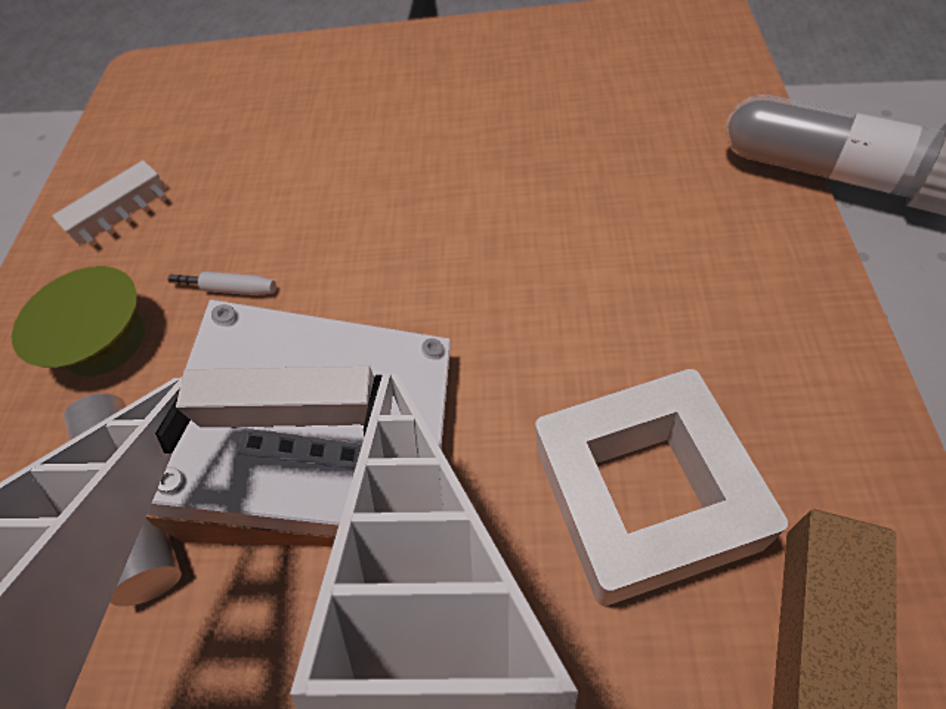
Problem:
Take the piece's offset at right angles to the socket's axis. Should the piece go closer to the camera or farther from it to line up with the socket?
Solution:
Closer
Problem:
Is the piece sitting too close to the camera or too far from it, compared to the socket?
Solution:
Too far
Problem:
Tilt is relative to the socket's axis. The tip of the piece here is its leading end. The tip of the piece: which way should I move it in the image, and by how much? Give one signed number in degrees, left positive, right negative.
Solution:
14.2°
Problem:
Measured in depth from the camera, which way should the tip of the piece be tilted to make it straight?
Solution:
Toward the camera
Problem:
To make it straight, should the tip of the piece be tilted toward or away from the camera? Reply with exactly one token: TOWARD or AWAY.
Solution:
TOWARD
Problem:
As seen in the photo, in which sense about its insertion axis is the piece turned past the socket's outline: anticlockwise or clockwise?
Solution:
anticlockwise
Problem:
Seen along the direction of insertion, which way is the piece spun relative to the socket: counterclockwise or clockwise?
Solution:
It's spun counterclockwise.
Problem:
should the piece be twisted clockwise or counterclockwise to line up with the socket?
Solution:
clockwise
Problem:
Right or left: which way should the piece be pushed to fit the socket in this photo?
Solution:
It should be pushed to the right.
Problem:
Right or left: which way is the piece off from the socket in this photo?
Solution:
It's off to the left.
